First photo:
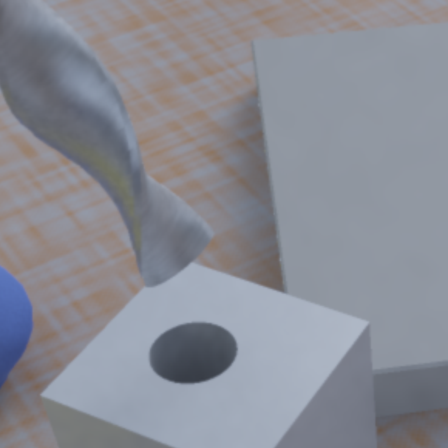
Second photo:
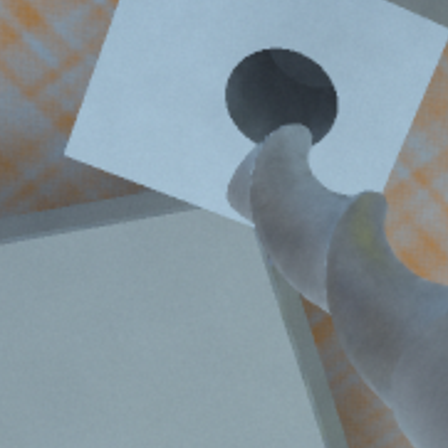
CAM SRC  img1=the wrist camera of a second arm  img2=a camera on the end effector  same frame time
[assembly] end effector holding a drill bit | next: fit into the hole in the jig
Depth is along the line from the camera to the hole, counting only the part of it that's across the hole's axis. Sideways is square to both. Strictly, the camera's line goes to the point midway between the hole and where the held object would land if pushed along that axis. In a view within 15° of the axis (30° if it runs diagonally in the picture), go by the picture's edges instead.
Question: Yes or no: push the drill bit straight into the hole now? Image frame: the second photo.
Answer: No. Swing the drill bit's tail end 16 degrees left and 13 degrees to the far side, pivoting on its leading end. Shift the drill bit 2.4 mm left and 3.3 mm to the near side. Then slide it straight in.

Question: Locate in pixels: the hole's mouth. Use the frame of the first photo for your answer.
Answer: (193, 352)

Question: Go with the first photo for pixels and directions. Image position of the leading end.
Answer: (179, 257)

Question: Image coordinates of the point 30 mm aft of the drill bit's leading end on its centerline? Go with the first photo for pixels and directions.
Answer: (57, 88)

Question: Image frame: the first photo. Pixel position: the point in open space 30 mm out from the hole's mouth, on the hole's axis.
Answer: (158, 186)

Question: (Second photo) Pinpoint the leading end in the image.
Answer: (269, 167)

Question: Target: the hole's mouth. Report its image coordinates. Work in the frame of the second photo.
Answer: (282, 100)

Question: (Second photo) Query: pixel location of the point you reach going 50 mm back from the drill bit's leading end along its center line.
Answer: (389, 294)

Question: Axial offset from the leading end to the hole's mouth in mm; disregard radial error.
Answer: 14.7 mm

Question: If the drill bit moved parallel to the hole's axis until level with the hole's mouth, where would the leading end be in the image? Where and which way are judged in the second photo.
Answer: (288, 132)

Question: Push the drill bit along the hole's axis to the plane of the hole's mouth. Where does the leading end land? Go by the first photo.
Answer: (195, 333)
